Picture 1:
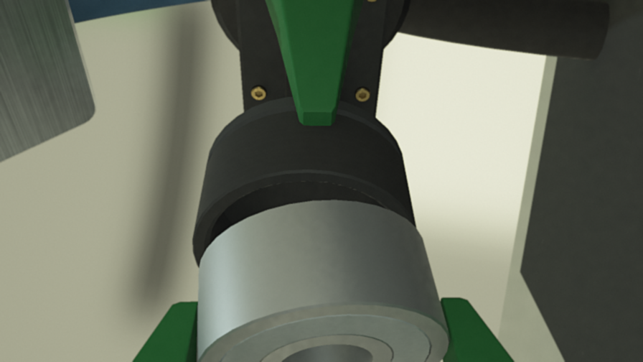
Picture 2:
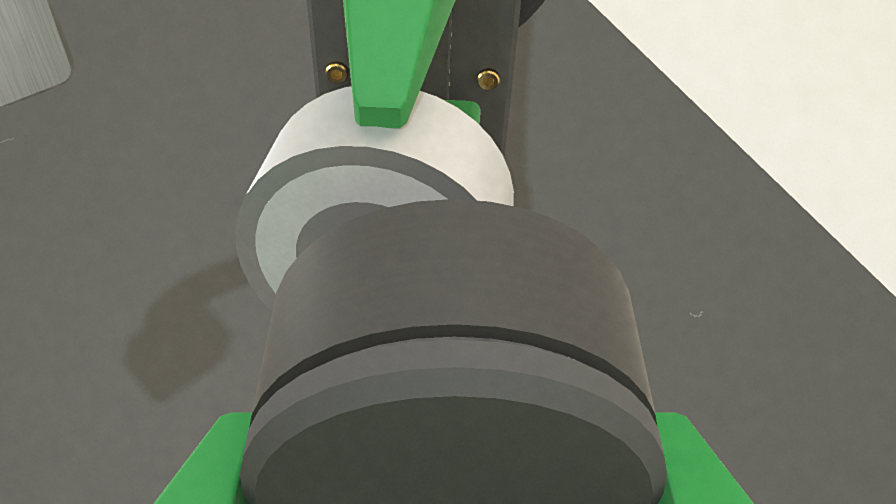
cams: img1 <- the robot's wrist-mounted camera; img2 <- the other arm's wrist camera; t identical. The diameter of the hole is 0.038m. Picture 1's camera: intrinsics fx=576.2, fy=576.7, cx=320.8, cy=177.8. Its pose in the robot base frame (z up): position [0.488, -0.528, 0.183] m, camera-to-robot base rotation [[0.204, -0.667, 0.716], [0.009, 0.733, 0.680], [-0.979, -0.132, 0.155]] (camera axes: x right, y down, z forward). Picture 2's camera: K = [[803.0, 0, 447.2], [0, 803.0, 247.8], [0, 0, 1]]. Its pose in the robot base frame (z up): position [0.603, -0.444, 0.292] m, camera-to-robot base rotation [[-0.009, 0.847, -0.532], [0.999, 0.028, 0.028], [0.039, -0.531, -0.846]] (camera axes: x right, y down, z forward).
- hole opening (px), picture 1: (306, 254)
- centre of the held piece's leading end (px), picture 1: (313, 269)
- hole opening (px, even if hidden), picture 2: (452, 330)
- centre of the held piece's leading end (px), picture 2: (369, 263)
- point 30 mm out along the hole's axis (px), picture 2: (451, 176)
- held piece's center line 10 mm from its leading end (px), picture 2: (383, 219)
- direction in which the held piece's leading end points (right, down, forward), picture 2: [-0.12, 0.63, -0.77]
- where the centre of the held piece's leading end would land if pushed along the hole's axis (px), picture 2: (362, 335)
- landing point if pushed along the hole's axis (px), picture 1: (313, 214)

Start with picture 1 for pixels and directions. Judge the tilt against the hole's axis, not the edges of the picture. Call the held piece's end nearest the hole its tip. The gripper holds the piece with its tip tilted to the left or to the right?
The tip is tilted to the left.

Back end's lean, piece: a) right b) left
a

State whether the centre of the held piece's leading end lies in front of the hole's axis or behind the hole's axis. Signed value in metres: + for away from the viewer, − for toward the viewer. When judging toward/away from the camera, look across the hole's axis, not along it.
-0.0113

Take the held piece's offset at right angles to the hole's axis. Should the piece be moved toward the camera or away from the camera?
away from the camera

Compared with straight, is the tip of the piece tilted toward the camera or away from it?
The tip is tilted 7° toward the camera.

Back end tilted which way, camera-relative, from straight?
Away from the camera.

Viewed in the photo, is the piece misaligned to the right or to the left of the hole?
Right

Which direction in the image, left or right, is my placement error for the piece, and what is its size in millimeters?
Right, 1.4 mm

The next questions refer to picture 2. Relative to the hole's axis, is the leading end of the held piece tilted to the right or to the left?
left

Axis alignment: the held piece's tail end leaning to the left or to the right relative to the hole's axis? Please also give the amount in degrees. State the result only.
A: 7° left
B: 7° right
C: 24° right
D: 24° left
B
